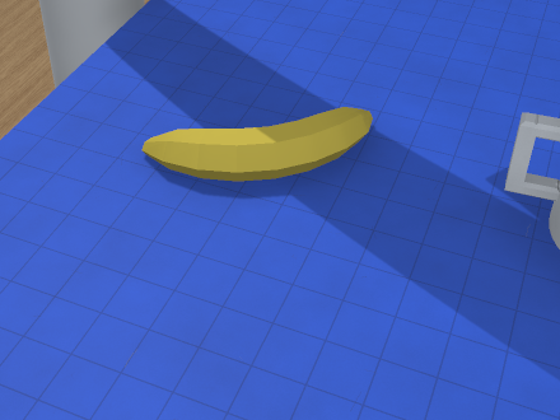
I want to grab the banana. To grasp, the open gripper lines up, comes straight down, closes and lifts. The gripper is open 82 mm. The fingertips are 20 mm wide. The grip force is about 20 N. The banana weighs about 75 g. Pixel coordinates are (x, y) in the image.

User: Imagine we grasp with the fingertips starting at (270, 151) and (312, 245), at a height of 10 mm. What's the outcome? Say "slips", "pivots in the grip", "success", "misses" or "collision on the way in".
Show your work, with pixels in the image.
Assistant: Way in: a finger hits the banana at (268, 127).
Answer: collision on the way in
